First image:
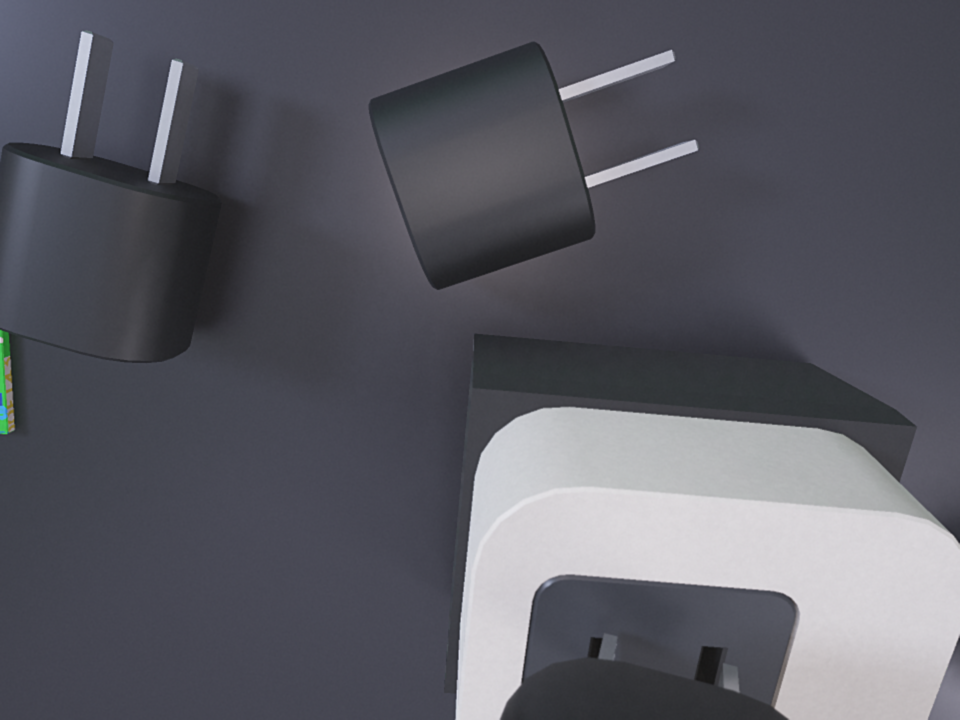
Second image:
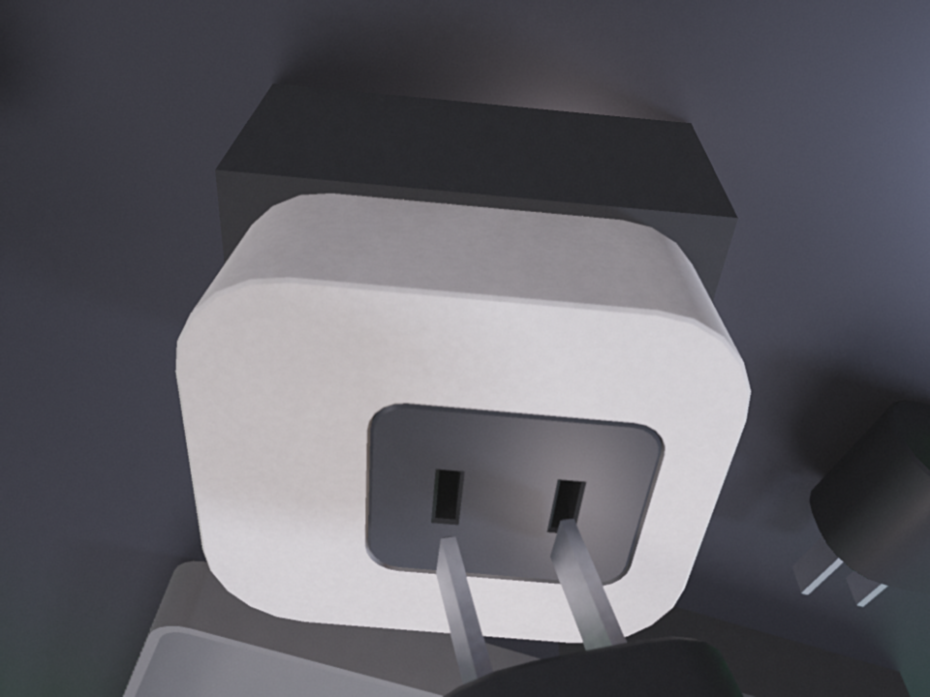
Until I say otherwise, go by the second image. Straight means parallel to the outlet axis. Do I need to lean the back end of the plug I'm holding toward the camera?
Yes.
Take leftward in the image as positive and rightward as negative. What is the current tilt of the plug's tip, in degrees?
15.1°
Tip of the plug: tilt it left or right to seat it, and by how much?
Right by 15.1°
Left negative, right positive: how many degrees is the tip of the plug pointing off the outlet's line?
-15.1°
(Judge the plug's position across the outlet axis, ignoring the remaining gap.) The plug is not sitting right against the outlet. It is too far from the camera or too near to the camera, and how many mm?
Too far from the camera, by 2.6 mm.
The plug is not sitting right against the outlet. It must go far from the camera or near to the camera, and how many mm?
Near to the camera, by 2.6 mm.
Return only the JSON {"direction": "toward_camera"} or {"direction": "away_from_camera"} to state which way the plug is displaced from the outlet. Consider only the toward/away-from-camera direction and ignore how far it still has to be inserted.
{"direction": "away_from_camera"}
